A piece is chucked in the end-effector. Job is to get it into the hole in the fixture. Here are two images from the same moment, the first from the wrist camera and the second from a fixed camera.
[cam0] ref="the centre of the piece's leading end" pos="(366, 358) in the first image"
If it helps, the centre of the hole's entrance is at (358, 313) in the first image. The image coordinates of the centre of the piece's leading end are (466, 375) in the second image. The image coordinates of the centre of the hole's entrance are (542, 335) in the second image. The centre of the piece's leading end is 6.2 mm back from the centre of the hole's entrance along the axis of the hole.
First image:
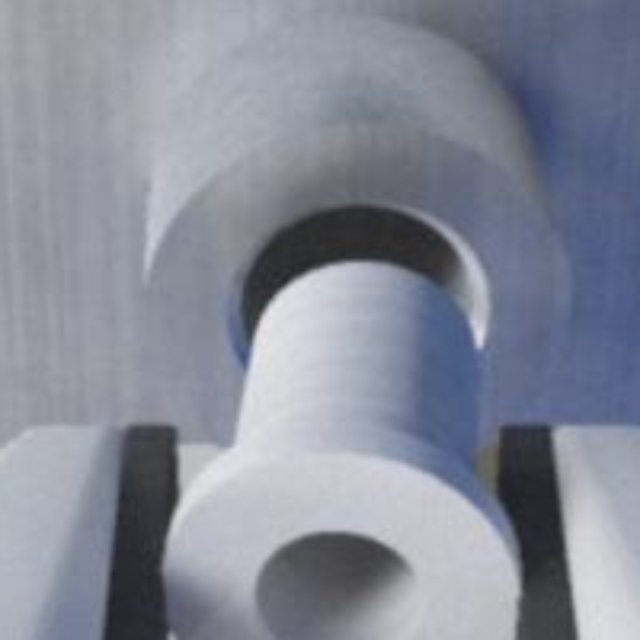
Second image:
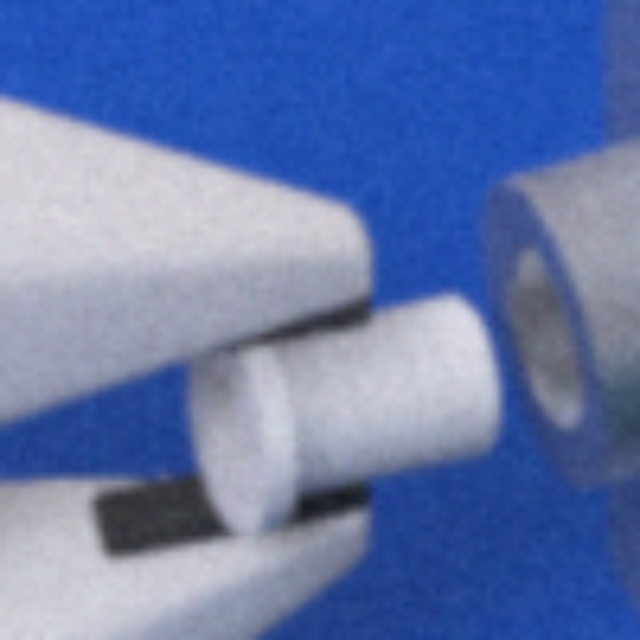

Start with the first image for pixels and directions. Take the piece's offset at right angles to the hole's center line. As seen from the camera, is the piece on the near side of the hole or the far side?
near
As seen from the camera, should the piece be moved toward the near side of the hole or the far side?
far
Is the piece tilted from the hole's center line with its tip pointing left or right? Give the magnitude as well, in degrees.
7.4° right
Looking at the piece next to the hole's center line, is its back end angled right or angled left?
left
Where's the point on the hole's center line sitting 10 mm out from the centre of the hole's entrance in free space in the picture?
(371, 433)
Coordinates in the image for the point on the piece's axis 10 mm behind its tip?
(351, 490)
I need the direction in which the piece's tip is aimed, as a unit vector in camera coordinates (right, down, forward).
[0.08, -0.44, 0.90]
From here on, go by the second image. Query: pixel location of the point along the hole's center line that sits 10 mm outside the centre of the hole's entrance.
(404, 378)
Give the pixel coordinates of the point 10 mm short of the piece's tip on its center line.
(326, 405)
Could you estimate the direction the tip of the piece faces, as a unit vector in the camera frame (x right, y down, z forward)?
[0.88, -0.12, 0.47]
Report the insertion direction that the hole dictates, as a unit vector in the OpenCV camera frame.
[0.89, -0.23, 0.40]
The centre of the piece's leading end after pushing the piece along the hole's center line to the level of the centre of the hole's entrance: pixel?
(551, 349)
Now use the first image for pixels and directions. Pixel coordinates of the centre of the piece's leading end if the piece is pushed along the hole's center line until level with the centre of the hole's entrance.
(358, 288)
